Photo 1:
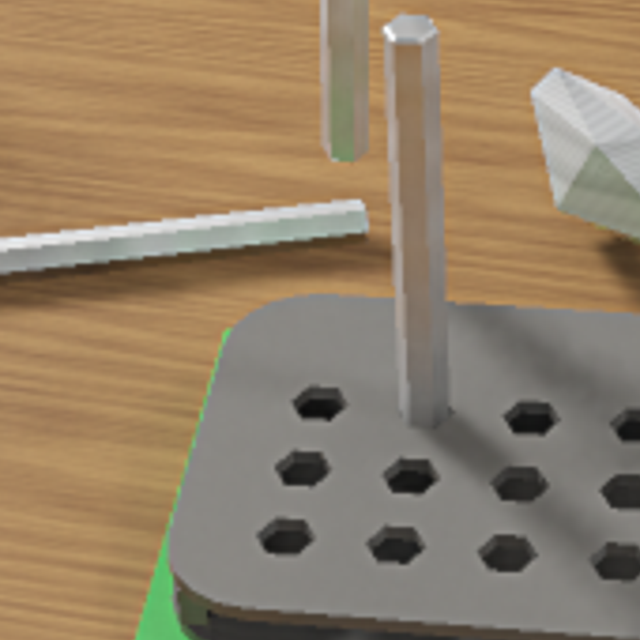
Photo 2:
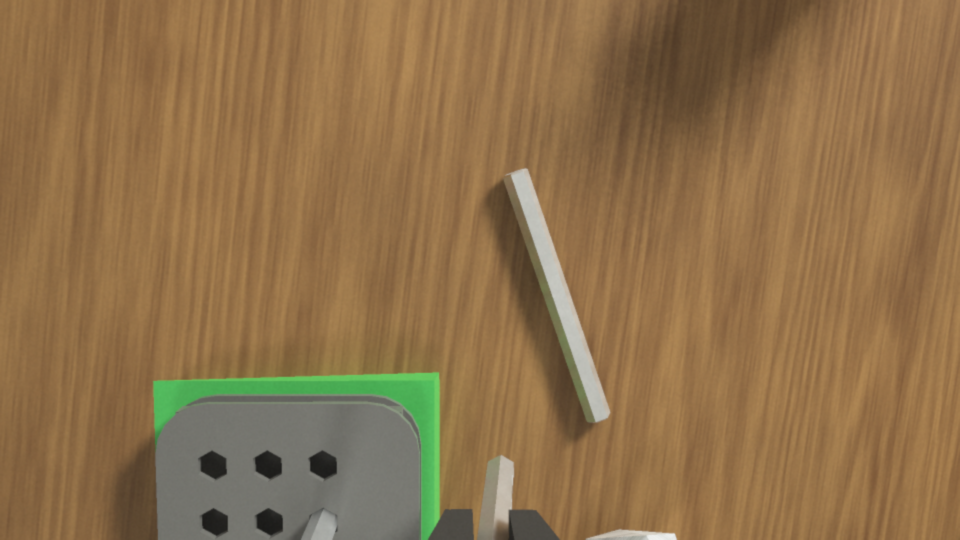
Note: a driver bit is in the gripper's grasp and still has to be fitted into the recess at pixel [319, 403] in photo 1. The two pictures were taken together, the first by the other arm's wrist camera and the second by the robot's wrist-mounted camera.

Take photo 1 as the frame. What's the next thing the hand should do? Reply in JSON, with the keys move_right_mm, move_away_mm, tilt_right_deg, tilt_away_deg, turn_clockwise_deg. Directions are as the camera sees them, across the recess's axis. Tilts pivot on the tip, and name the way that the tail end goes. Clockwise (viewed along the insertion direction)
{"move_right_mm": -4.5, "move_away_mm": -33.4, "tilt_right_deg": -2, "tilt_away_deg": 5, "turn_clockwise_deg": -1}
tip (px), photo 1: (346, 150)
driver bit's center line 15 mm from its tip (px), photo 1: (344, 44)
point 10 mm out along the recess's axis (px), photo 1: (314, 330)
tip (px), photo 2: (500, 468)
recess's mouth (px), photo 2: (322, 466)
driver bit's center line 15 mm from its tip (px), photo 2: (497, 500)
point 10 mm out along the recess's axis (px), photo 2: (314, 483)
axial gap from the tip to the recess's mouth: 8.5 mm
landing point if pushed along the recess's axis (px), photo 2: (498, 454)
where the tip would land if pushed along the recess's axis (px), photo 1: (349, 210)
